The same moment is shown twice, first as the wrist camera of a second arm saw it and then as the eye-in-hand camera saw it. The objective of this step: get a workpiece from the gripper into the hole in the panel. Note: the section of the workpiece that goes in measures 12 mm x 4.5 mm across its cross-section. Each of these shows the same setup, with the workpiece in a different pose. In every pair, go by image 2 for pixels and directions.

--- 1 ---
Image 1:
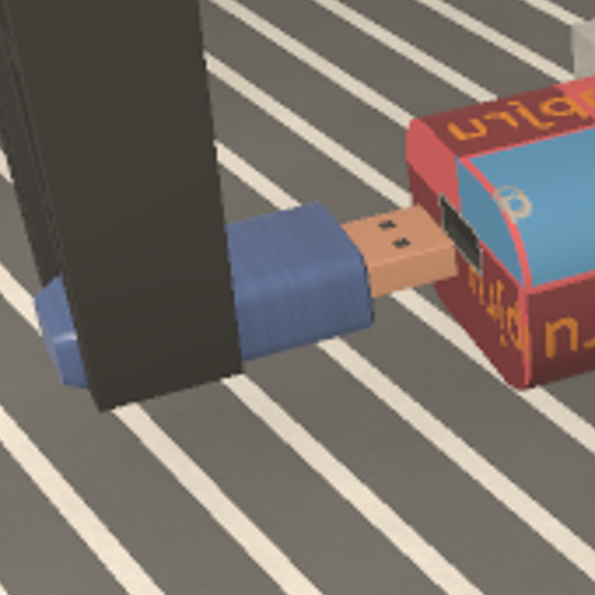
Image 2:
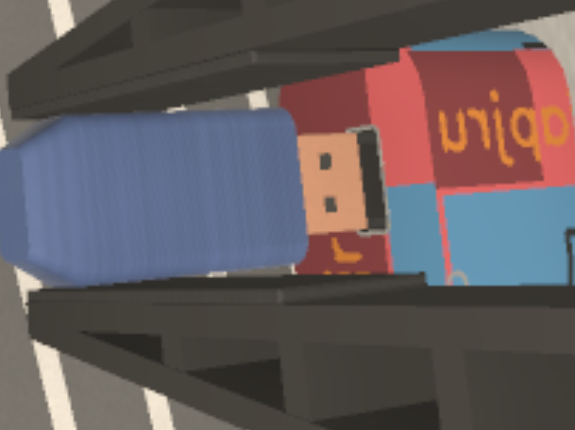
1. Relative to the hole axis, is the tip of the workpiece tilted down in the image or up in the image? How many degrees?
0.0 degrees
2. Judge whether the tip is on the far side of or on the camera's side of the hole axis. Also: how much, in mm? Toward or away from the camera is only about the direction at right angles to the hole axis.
0.0 mm
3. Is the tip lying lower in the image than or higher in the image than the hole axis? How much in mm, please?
0.0 mm

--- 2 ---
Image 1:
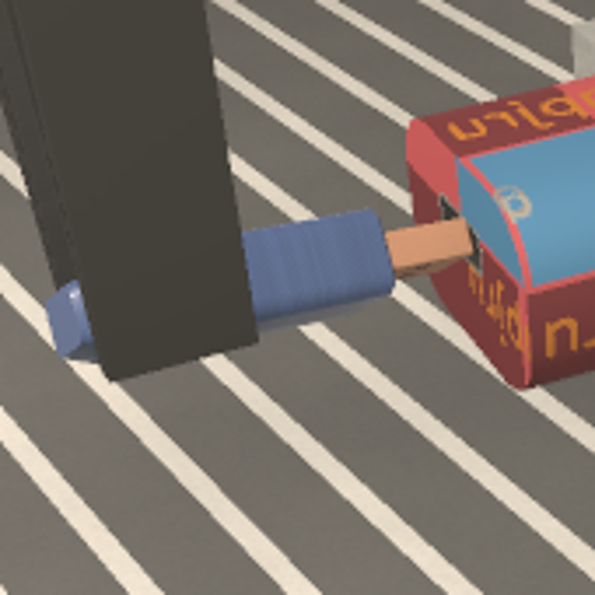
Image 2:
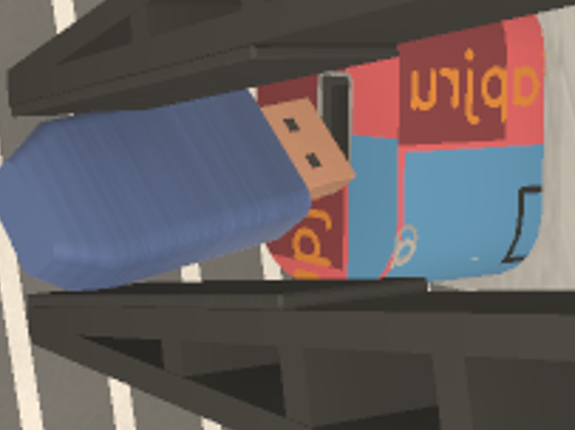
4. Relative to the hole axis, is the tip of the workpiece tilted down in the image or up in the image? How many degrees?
7.4 degrees up
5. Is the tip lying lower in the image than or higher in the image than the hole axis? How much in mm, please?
2.5 mm lower

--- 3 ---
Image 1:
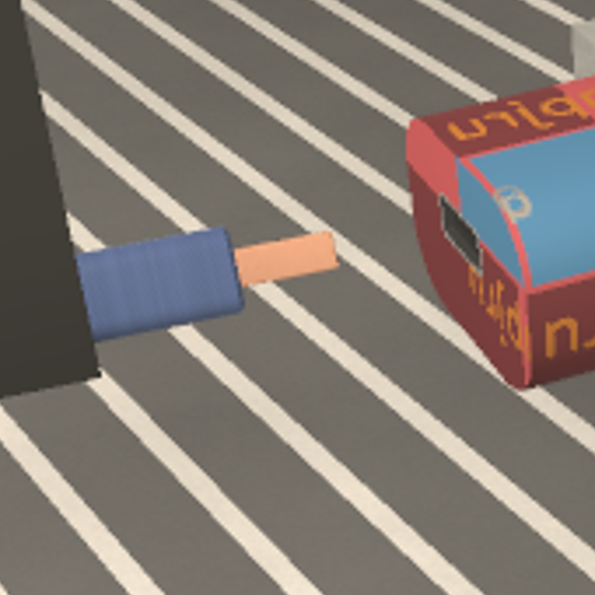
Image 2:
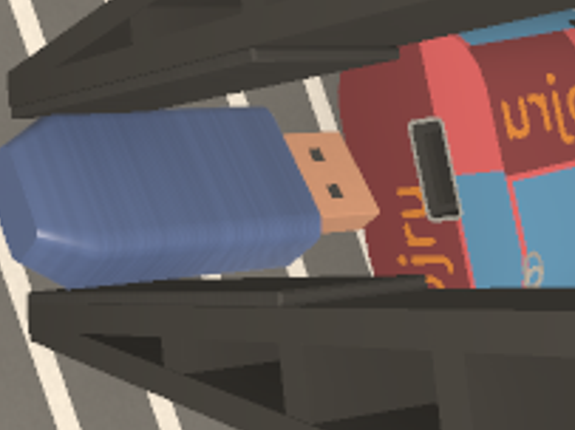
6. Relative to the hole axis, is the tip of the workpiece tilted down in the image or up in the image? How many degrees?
6.5 degrees down
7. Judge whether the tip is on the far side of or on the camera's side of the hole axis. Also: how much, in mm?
1.8 mm to the camera's side
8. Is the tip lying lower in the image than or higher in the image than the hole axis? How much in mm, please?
1.1 mm higher
